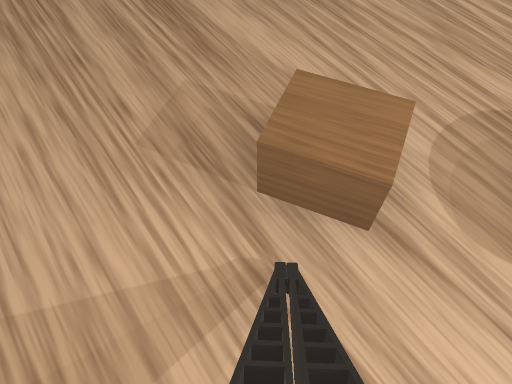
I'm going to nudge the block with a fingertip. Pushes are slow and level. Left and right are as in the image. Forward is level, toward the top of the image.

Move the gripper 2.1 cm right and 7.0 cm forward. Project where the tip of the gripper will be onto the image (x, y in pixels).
(316, 156)

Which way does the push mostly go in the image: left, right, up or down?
up

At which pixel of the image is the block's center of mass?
(332, 148)

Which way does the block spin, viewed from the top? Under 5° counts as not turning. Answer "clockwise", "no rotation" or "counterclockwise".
clockwise
